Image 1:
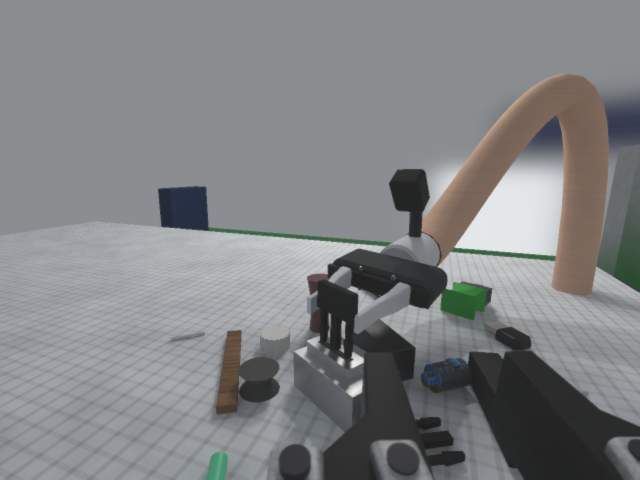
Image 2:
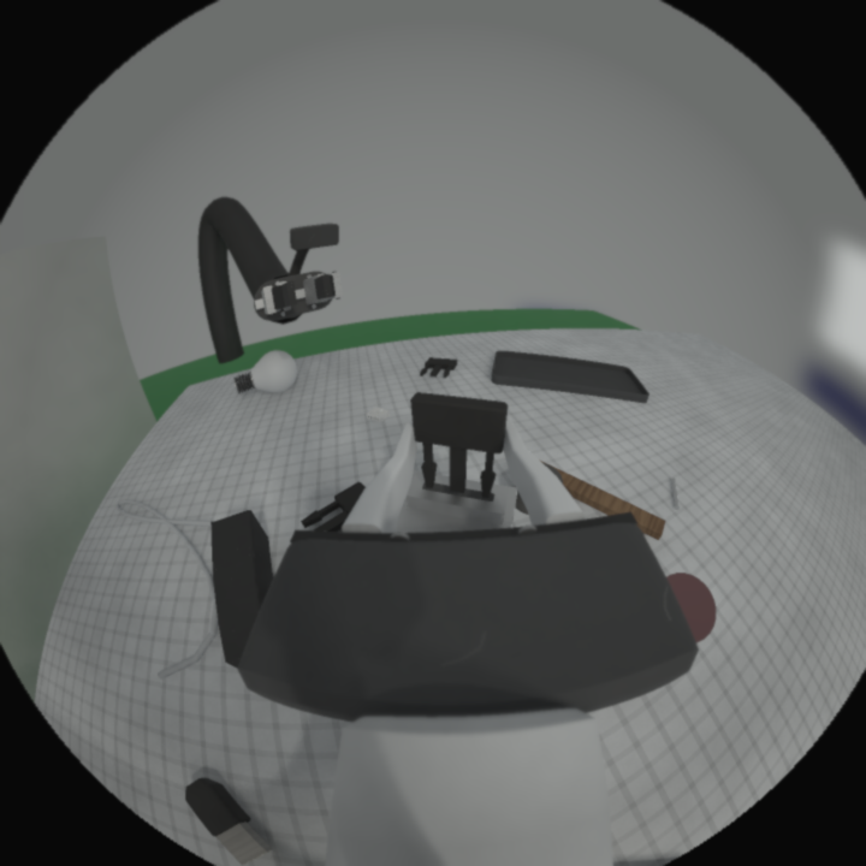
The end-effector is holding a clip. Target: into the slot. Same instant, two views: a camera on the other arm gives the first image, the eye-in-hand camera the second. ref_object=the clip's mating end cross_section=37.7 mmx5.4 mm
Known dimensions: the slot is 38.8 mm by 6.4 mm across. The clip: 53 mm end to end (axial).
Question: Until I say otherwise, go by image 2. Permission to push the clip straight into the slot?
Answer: Yes. It's lined up and straight, so push it straight in.
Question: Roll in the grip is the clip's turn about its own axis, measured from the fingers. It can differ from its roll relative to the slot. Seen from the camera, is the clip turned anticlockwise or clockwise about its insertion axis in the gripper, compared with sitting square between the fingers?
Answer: Clockwise
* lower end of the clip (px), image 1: (335, 348)
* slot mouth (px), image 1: (335, 350)
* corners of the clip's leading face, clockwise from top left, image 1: (319, 340), (324, 338), (352, 356), (347, 359)
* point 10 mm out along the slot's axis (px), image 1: (335, 339)
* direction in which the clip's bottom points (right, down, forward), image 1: [-0.01, 0.98, 0.21]
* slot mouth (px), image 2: (457, 491)
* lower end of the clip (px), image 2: (457, 489)
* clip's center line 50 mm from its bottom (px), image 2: (458, 405)
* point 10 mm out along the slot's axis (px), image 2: (458, 477)
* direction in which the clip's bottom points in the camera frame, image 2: [0.03, 0.82, 0.57]
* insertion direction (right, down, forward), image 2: [0.03, 0.82, 0.57]
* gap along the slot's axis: 2 mm
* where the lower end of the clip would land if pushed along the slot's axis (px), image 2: (457, 491)
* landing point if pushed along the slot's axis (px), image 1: (335, 350)
